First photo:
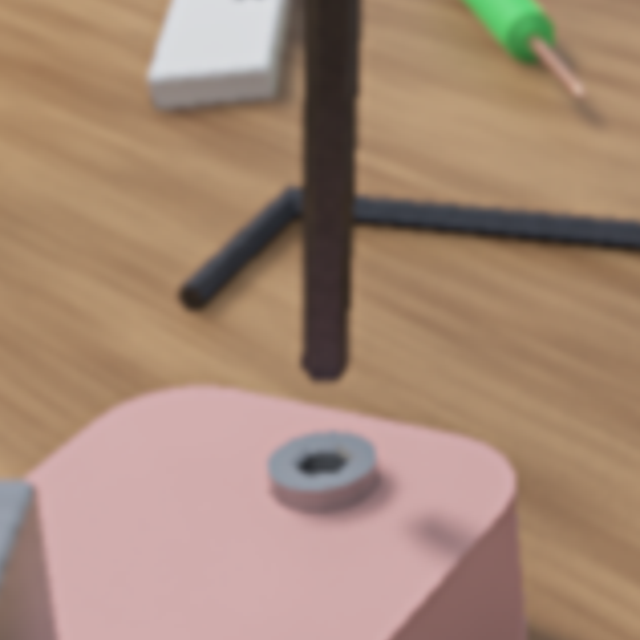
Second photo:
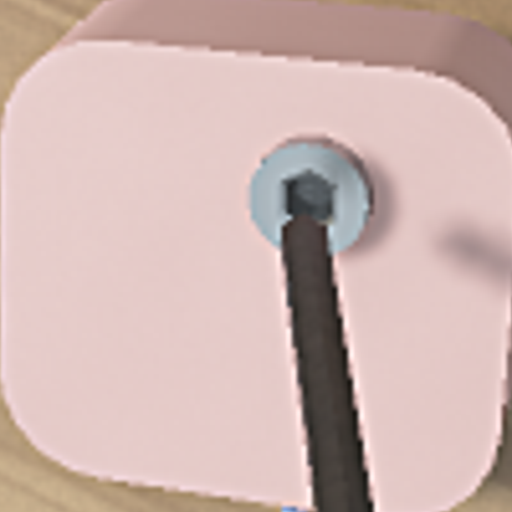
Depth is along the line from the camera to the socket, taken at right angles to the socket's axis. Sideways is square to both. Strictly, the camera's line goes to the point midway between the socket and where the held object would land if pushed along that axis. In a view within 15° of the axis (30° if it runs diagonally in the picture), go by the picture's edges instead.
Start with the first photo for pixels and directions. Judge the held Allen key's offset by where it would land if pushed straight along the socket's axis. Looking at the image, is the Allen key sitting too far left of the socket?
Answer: No
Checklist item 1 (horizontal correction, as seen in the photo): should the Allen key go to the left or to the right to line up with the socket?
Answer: Left
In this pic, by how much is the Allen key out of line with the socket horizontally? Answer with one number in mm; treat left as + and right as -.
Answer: -1.4 mm
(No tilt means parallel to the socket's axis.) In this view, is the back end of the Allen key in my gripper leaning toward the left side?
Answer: No
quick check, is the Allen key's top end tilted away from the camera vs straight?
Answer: no
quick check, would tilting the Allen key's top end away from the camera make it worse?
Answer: no
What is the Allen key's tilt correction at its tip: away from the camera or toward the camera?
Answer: The tip needs 17° toward the camera.
